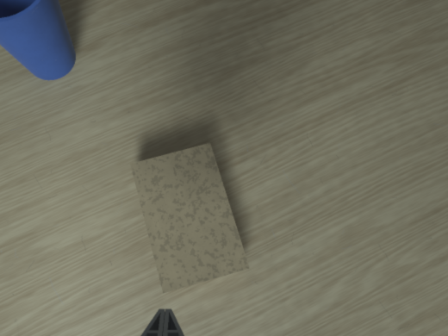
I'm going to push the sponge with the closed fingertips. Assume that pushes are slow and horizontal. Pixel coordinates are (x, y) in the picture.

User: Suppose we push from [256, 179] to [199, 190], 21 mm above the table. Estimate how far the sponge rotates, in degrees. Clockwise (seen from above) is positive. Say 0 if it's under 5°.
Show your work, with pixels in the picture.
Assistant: In the picture, it goes mostly left.
The center of mass is at [187, 216].
The push's line passes above the center of mass.
Pushing left, above the center of mass, turns it counterclockwise.
Answer: -12
